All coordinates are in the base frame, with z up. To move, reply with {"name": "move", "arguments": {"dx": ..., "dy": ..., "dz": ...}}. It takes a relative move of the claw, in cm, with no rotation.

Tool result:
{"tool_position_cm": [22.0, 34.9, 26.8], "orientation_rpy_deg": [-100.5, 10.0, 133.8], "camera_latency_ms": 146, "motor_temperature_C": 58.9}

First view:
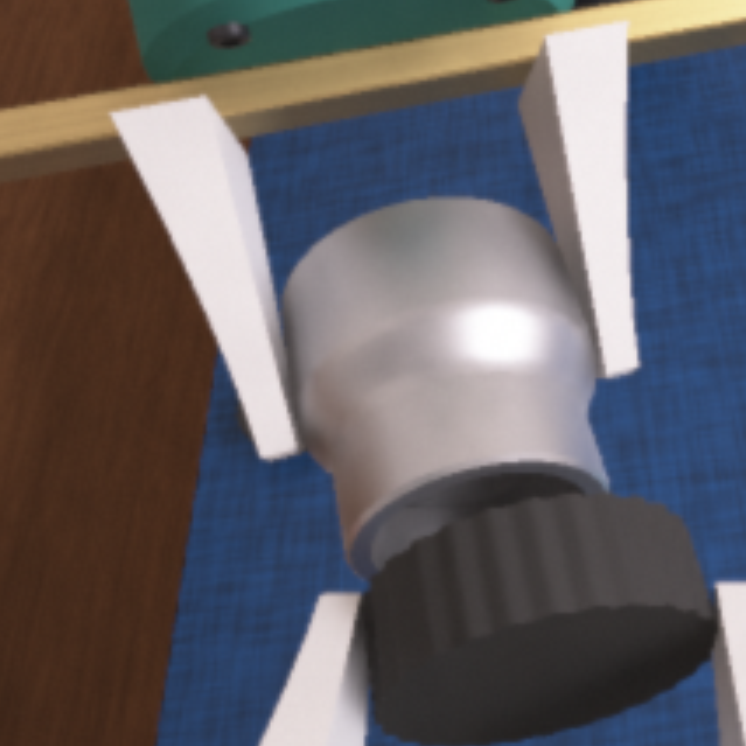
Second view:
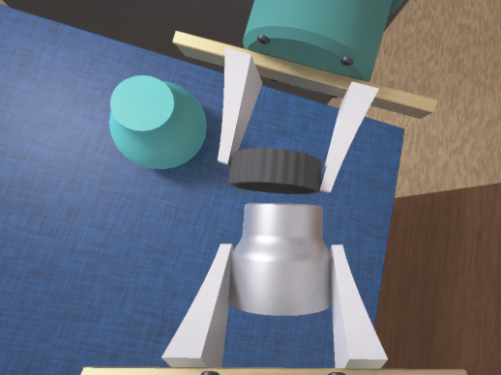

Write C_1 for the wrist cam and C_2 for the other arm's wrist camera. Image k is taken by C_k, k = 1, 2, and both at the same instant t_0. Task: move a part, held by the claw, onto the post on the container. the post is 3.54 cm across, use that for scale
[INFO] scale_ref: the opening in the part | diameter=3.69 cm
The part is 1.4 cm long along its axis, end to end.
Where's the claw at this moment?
[22.0, 34.9, 26.8]

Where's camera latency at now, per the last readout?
146 ms
